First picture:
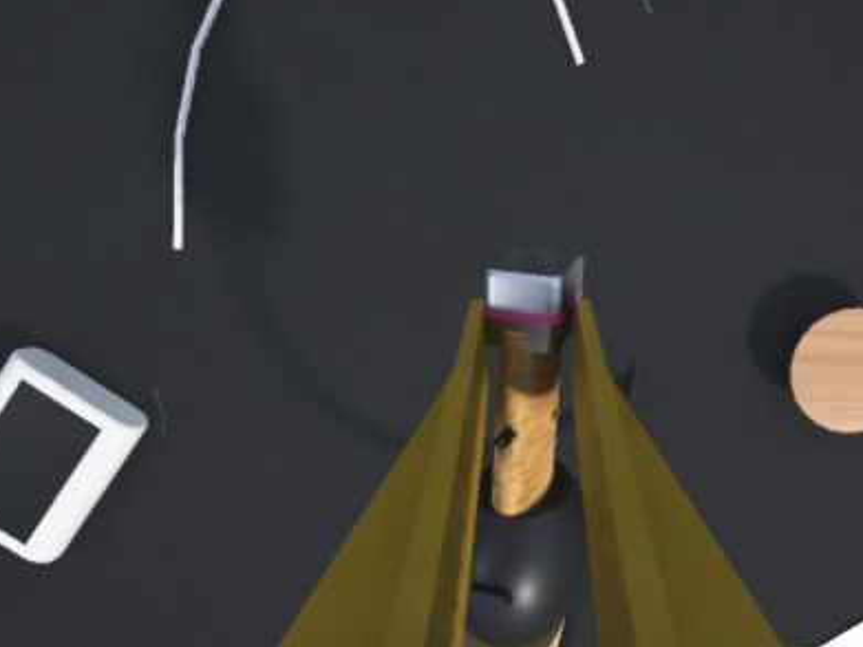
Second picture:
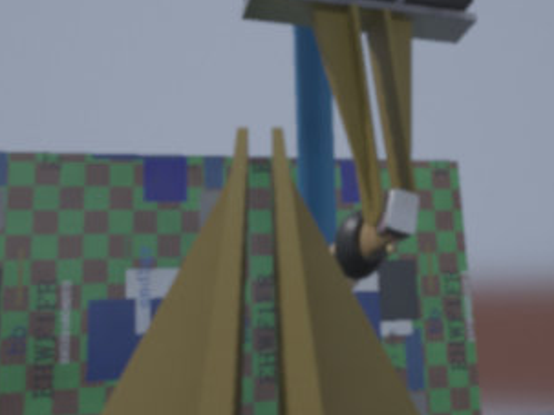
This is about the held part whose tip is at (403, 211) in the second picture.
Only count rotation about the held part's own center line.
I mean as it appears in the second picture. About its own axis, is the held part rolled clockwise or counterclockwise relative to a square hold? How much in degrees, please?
Clockwise, 15.7°
